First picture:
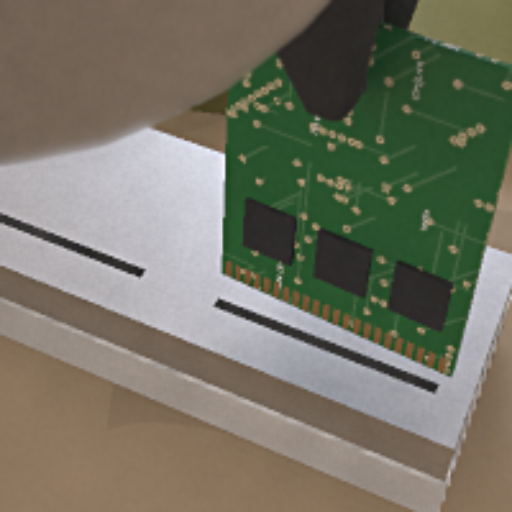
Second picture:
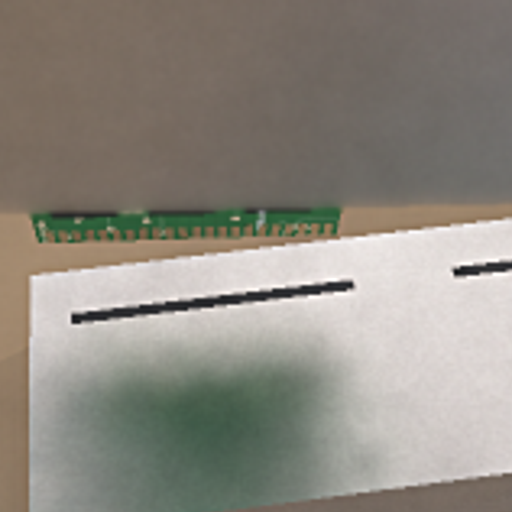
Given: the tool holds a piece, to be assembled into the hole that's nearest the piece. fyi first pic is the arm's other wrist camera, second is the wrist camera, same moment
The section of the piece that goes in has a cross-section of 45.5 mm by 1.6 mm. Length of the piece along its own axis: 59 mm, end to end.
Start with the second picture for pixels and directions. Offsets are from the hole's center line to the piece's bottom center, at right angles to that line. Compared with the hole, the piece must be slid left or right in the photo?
Right
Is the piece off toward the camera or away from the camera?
away from the camera
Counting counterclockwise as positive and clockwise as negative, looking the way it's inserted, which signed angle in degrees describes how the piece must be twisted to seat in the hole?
5°
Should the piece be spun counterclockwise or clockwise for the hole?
Counterclockwise
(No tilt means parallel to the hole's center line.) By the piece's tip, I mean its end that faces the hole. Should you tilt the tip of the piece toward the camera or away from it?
toward
